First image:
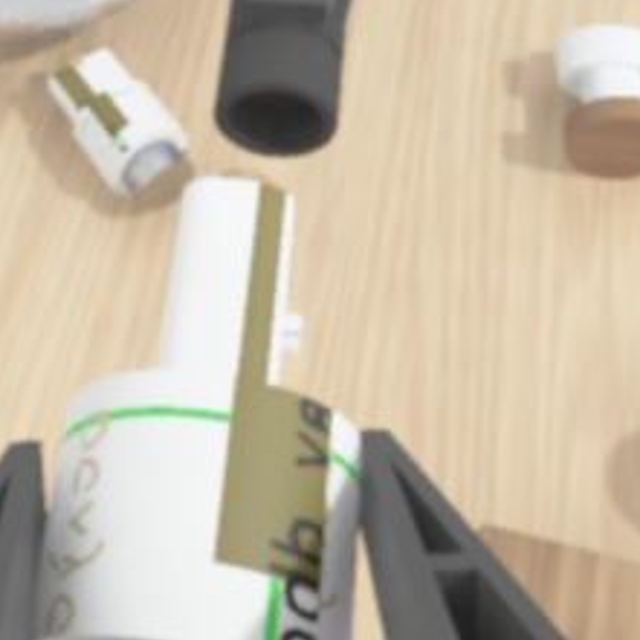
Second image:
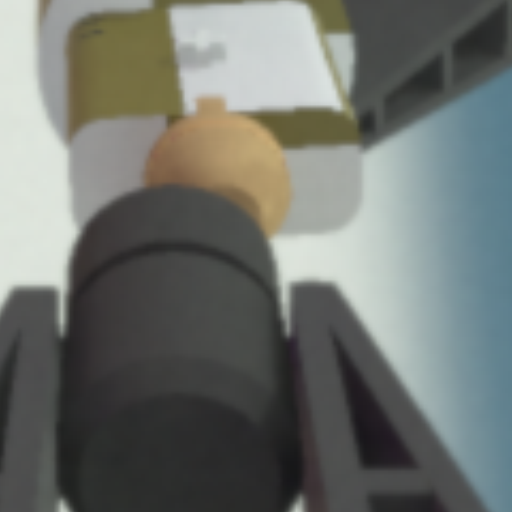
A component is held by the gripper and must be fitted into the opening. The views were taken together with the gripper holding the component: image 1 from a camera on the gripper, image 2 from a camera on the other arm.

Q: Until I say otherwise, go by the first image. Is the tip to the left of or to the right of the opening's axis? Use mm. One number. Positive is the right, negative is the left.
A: -2.5
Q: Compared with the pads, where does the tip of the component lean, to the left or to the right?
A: Right
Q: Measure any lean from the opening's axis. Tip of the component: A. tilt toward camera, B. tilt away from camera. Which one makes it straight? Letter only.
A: B
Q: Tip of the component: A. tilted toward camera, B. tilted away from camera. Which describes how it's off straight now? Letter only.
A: A
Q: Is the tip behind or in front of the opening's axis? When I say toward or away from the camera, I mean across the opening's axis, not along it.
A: In front
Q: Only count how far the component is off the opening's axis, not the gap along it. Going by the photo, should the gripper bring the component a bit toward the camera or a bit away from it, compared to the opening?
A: A bit away from the camera, 4.0 mm.
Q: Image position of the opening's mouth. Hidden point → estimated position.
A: [274, 122]
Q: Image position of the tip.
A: [245, 183]
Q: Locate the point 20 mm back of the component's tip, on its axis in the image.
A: [225, 341]
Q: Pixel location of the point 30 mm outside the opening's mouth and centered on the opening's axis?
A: [249, 339]
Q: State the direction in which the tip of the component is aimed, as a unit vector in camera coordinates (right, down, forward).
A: [0.16, -0.80, 0.58]
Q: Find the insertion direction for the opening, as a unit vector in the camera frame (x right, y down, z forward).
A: [0.17, -0.77, 0.61]
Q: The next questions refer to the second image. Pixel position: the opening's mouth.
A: [172, 277]
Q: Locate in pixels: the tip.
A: [223, 221]
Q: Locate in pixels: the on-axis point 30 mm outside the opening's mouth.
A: [165, 101]
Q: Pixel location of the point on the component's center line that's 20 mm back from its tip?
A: [203, 111]
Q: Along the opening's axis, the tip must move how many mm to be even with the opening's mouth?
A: 12.4 mm
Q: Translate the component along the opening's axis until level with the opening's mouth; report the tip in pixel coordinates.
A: [231, 304]
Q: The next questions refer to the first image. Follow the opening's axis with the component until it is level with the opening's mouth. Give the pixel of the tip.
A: [256, 99]
